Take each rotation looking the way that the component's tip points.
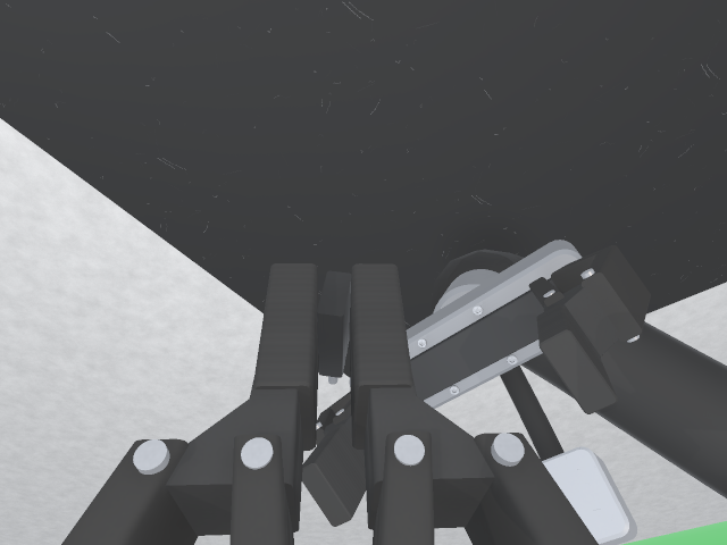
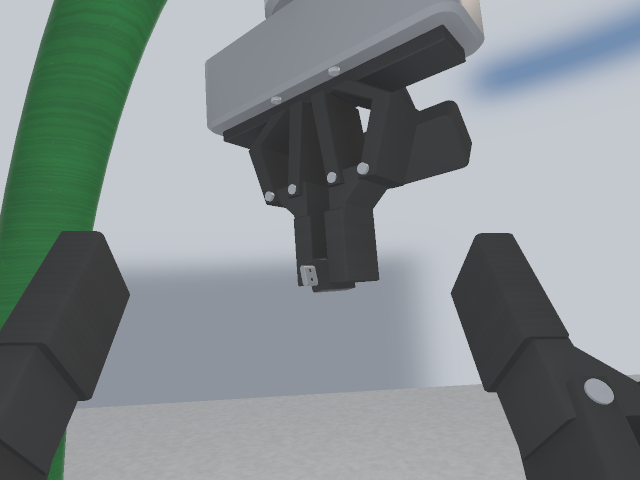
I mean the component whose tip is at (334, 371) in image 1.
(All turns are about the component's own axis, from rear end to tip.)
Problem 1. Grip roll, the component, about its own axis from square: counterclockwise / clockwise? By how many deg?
10 degrees clockwise
